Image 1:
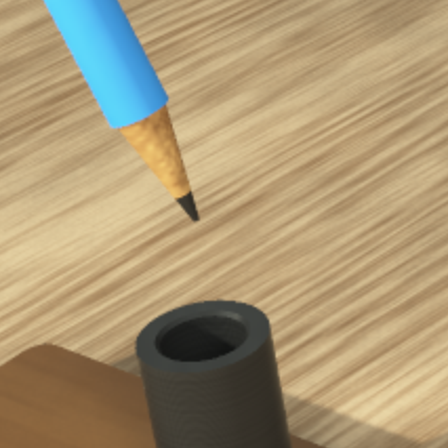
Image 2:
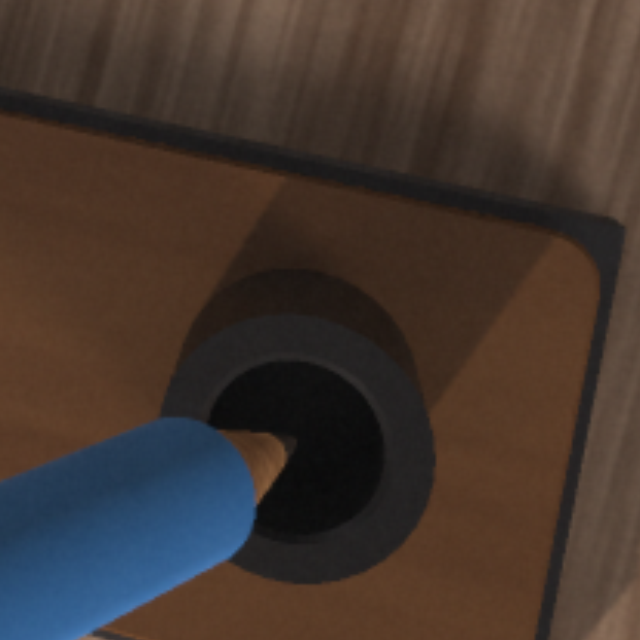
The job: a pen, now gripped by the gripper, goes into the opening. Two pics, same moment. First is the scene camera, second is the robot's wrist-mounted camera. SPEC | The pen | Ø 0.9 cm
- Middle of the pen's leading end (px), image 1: [196, 220]
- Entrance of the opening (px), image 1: [202, 335]
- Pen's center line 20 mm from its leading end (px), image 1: [132, 98]
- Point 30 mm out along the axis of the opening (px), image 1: [167, 155]
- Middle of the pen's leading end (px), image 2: [290, 442]
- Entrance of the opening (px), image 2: [294, 448]
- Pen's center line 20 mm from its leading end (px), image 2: [170, 498]
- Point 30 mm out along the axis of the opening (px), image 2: [290, 539]
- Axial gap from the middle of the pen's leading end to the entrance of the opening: 17.4 mm
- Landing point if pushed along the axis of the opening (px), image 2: [293, 398]
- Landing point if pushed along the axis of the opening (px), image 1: [216, 322]
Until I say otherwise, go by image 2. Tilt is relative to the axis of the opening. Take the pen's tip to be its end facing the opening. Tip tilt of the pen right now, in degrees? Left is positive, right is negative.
-20°
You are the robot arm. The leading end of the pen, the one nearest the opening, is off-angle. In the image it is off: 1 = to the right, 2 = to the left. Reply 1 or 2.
1
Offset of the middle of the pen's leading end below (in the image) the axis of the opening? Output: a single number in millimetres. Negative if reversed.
-3.6
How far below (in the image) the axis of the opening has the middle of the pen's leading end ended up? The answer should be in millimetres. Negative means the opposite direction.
-3.6
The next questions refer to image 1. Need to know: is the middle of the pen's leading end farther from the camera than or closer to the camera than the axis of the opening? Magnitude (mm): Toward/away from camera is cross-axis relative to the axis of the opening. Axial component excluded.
2.8 mm farther
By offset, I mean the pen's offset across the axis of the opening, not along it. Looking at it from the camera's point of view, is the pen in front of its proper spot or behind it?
behind
